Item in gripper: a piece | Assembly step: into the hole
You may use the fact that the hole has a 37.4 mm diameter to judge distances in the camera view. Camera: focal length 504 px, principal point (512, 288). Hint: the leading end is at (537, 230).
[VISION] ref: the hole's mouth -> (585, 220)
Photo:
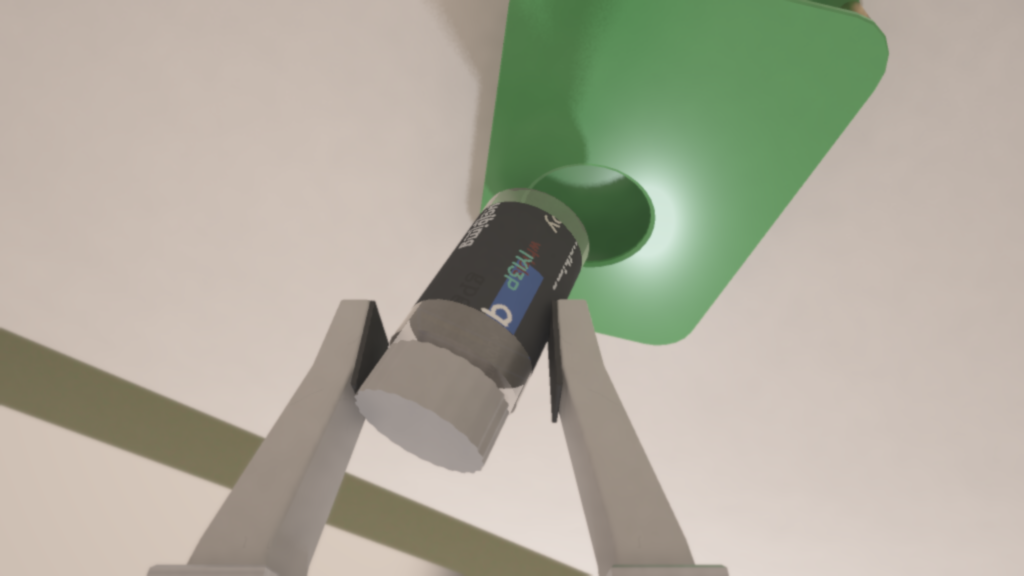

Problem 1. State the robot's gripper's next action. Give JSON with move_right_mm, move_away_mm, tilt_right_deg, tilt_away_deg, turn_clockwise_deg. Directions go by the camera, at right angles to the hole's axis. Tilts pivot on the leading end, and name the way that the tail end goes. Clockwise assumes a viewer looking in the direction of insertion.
{"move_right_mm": 12.9, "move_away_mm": 4.6, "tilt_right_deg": 14, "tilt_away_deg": -1, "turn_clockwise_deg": 0}

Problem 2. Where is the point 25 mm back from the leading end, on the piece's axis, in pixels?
(499, 294)

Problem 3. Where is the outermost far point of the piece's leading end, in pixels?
(534, 263)

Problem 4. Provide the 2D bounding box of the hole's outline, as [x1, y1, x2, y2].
[523, 167, 650, 264]

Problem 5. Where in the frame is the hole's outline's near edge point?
(596, 168)

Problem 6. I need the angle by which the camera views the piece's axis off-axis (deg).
46

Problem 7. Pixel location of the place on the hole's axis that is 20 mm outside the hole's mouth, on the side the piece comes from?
(579, 269)

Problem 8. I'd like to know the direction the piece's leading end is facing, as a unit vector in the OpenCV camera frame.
[0.40, -0.70, 0.60]

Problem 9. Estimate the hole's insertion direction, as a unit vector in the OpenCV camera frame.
[0.17, -0.75, 0.64]

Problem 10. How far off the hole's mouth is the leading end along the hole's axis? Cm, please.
1.23 cm

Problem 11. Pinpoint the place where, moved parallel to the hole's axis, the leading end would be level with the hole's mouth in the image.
(543, 201)

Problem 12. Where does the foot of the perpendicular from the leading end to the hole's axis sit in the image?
(581, 249)

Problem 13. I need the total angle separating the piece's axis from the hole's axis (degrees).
14

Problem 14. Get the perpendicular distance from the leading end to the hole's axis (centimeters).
1.37
